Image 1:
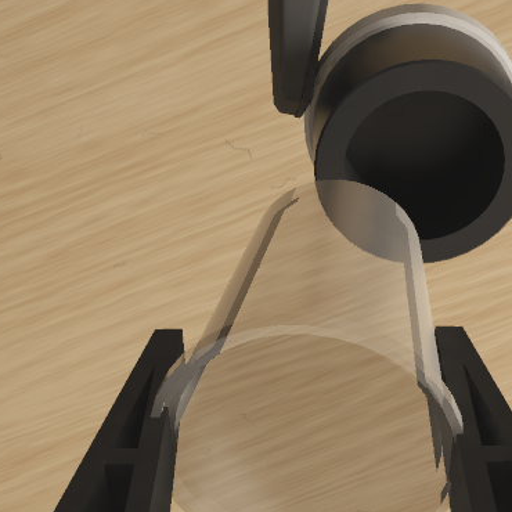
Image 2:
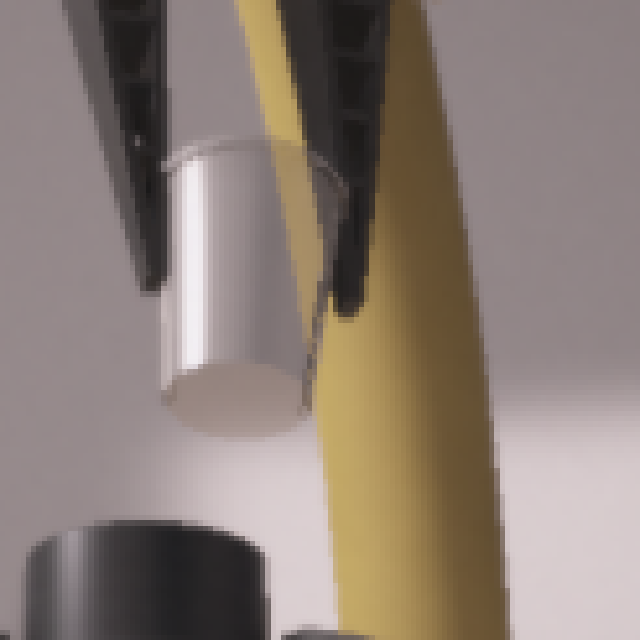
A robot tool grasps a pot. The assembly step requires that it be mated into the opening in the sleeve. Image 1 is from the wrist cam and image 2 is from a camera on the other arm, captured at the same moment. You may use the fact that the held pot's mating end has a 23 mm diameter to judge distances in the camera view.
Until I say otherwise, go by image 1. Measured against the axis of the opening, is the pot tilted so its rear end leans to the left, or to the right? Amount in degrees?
Left, 7°

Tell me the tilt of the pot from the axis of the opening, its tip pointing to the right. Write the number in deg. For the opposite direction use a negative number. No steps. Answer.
7

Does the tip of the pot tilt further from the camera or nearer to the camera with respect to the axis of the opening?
Nearer

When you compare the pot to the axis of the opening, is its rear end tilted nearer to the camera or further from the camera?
Further
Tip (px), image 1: [336, 255]
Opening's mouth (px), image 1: [423, 168]
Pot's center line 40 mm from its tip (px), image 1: [306, 447]
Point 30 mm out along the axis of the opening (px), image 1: [443, 261]
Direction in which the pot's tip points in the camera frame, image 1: [0.12, -0.62, 0.78]
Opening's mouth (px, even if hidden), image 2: [146, 564]
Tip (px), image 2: [237, 402]
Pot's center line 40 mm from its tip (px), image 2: [250, 208]
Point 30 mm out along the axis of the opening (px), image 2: [146, 380]
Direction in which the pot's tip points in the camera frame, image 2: [-0.10, 0.90, -0.42]
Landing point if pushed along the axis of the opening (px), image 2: [243, 572]
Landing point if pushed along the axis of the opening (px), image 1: [332, 169]
